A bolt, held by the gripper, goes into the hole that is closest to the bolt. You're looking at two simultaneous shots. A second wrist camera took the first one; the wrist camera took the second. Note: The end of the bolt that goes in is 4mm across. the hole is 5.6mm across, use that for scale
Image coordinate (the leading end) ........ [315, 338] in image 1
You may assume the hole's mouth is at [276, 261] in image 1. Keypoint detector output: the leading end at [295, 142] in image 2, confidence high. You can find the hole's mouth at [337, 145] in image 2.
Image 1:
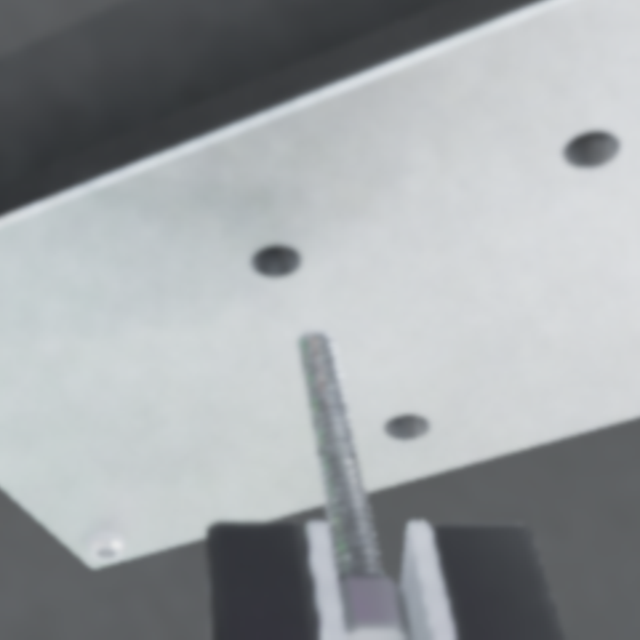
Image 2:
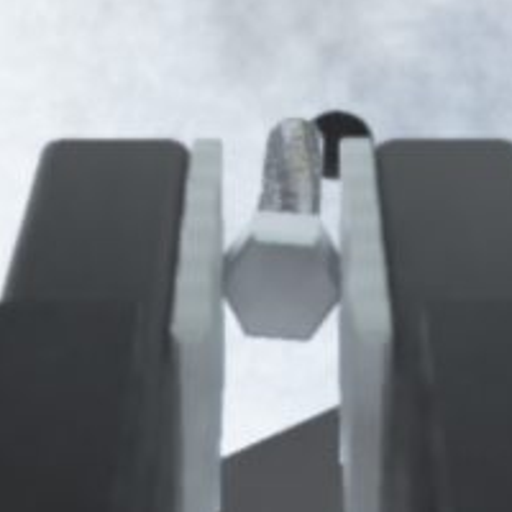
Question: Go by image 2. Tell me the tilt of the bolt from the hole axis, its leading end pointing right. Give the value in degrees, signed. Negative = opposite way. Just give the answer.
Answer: 1.2
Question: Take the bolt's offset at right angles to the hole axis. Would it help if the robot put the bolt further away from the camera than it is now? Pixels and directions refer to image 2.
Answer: Yes
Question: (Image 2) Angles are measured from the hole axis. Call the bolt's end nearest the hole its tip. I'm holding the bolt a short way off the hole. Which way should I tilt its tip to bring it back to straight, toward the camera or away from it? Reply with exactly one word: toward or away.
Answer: toward
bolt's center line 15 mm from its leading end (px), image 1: [344, 490]
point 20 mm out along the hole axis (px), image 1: [305, 441]
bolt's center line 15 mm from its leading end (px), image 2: [288, 214]
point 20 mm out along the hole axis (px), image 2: [341, 264]
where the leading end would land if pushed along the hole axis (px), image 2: [295, 106]
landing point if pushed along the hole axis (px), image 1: [304, 279]
